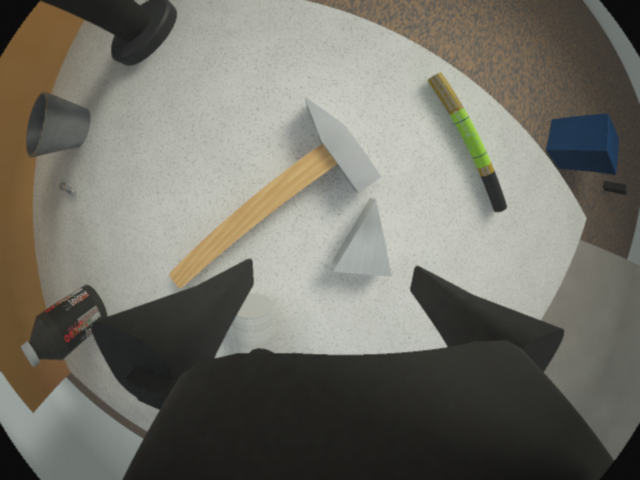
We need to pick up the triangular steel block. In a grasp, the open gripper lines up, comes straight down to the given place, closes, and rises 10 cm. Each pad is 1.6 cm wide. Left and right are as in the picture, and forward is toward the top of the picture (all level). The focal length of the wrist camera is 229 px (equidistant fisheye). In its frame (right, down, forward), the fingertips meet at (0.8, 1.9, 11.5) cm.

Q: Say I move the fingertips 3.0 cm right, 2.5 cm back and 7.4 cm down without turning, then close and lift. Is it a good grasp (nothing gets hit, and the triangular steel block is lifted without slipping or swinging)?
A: Yes.

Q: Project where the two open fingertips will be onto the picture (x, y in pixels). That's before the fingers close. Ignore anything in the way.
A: (314, 265) and (409, 268)

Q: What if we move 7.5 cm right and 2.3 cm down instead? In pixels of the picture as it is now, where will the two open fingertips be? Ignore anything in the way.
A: (386, 257) and (488, 259)

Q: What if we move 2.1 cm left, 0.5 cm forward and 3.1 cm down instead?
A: (235, 245) and (365, 252)

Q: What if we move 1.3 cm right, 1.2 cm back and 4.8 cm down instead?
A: (290, 261) and (402, 265)

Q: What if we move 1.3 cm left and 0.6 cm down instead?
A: (234, 267) and (386, 274)

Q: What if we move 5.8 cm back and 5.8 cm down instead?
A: (279, 308) and (377, 311)

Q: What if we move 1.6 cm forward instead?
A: (250, 241) and (415, 249)

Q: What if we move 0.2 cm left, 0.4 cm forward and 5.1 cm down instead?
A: (269, 239) and (384, 244)

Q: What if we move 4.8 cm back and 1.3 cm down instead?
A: (267, 330) and (393, 333)
